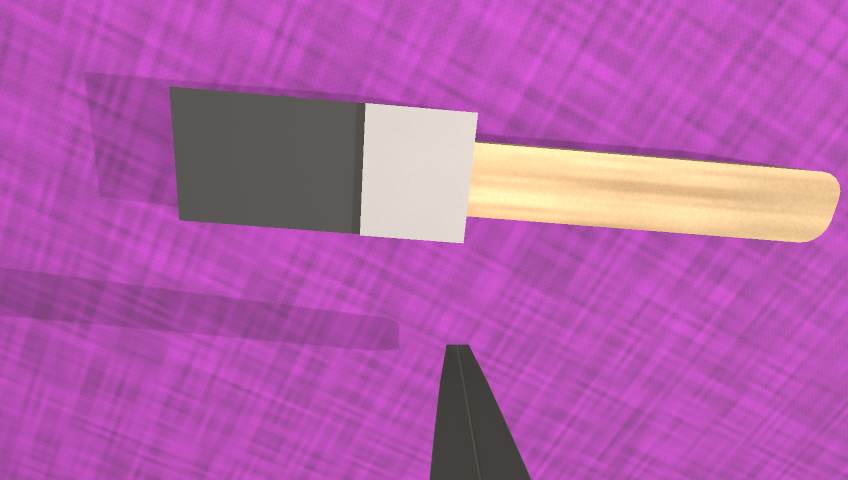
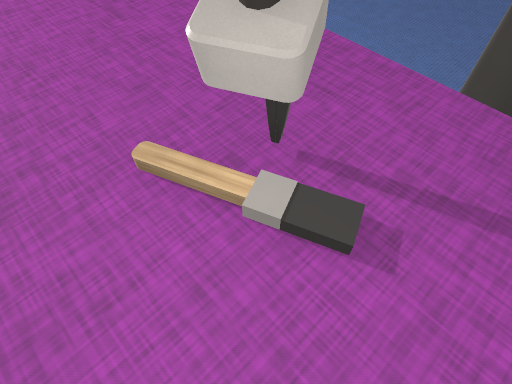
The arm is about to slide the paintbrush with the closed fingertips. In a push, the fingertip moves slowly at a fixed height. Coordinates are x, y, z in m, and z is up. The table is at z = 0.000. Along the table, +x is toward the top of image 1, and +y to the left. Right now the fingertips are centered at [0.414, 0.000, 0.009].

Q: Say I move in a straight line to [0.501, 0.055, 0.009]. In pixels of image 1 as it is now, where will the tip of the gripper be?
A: [225, 16]

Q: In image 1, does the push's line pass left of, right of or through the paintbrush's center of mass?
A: Left of it

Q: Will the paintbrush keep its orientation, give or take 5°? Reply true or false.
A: false

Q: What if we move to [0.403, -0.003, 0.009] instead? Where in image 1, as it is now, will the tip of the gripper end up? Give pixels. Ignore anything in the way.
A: [466, 391]
